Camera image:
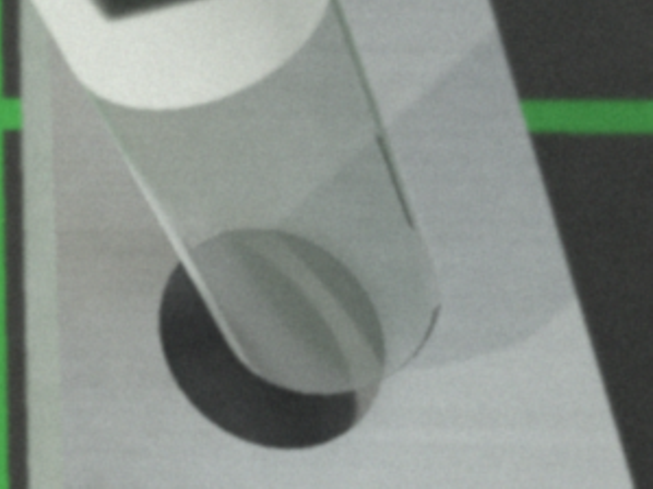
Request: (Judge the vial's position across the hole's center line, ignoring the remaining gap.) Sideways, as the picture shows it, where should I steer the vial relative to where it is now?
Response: Further left
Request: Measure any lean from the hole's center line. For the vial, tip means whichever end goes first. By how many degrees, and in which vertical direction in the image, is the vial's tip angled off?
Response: 15° down
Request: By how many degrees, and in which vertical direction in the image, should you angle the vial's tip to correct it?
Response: 15° up
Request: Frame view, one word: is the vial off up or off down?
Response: up
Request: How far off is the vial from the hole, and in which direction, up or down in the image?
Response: 0.9 mm up
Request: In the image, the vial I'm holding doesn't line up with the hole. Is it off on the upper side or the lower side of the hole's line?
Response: upper
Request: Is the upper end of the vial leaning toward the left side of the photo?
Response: Yes
